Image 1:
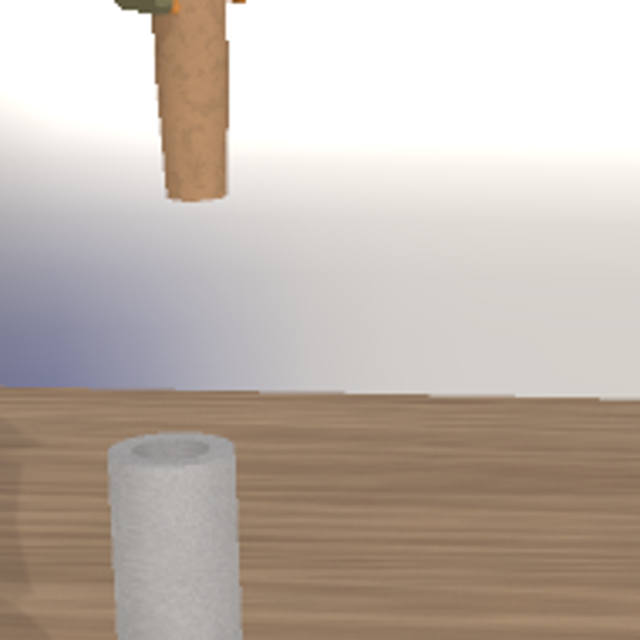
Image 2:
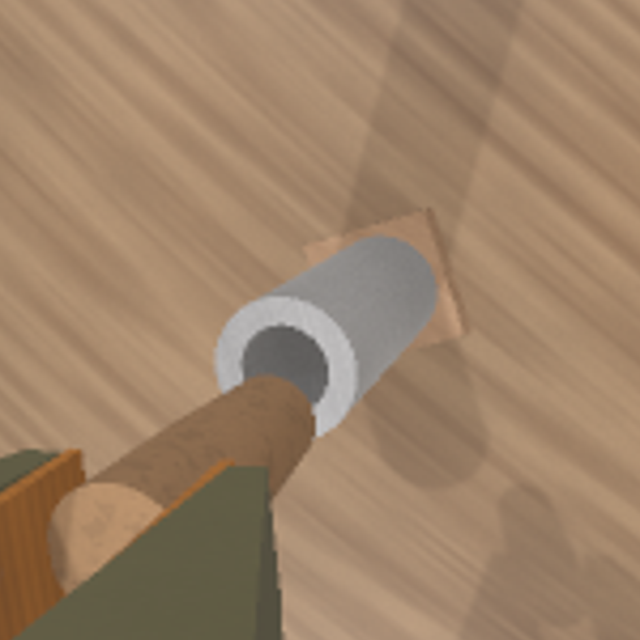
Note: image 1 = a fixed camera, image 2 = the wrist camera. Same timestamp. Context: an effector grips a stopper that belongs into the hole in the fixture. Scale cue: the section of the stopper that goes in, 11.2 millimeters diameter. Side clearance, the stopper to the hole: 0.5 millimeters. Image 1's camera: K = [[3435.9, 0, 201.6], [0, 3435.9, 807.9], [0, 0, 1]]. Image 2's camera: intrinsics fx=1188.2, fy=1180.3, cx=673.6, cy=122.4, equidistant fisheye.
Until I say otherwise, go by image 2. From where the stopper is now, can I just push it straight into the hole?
No. Move the stopper 10.6 mm to the left and 4.6 mm toward the bottom of the picture. Then guide it straight in.
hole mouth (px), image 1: (171, 449)
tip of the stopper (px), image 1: (197, 195)
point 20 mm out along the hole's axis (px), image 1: (165, 322)
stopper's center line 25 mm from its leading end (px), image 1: (190, 30)
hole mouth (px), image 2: (284, 370)
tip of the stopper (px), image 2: (271, 420)
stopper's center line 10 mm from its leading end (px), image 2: (237, 451)
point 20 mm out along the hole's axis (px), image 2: (233, 411)
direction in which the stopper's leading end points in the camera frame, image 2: [-0.01, -0.04, 1.00]
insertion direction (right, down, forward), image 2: [-0.01, -0.04, 1.00]
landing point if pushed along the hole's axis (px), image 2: (360, 338)
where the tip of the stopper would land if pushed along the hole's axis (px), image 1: (206, 430)
